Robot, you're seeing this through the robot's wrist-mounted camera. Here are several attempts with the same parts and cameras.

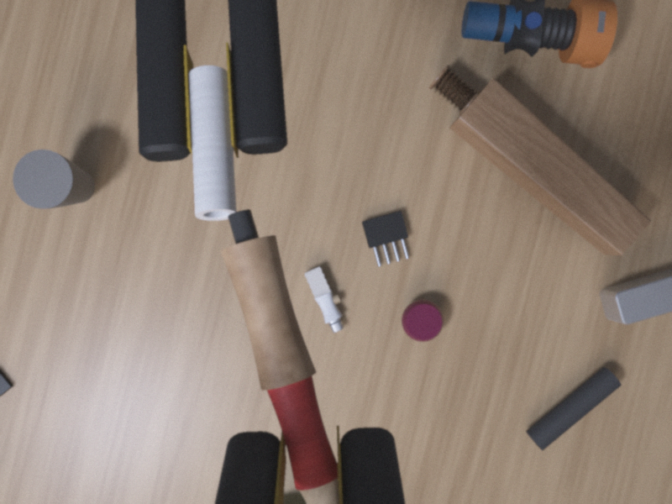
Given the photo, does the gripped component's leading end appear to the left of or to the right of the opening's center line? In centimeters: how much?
0.52 cm right
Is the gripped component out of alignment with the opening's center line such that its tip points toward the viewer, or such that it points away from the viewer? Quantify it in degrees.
8 deg toward
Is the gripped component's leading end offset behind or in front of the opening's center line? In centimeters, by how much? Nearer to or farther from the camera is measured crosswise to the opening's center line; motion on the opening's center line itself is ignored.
0.60 cm in front
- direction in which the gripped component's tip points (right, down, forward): [-0.29, -0.96, 0.04]

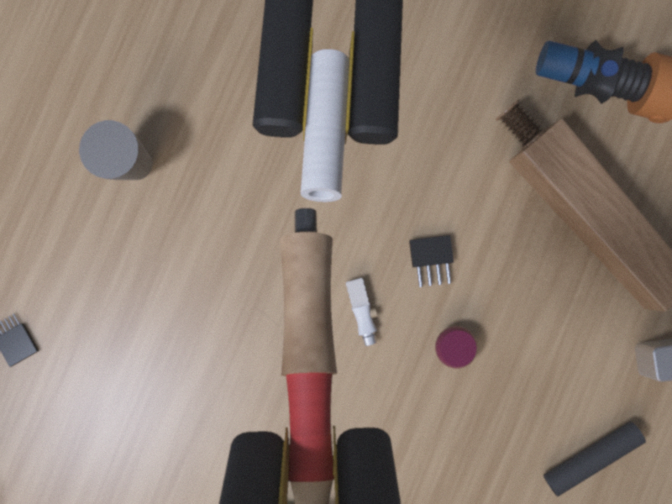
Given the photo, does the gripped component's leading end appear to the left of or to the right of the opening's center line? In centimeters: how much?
0.35 cm left
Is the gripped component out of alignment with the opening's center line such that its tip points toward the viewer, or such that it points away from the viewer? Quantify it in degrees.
0 deg
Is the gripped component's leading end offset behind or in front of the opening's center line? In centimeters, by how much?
0.67 cm behind
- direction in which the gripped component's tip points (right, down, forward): [-0.03, -0.96, 0.26]
